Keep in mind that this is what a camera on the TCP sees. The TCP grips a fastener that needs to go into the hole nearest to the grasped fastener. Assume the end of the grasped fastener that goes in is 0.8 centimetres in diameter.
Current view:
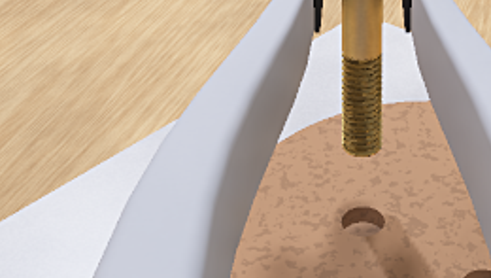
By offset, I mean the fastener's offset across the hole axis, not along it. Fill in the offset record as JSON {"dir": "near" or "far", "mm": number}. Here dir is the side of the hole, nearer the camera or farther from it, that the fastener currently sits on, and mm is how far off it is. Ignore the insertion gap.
{"dir": "far", "mm": 7.8}

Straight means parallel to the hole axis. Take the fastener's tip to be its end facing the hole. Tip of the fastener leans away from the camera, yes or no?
No

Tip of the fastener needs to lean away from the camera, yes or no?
Yes
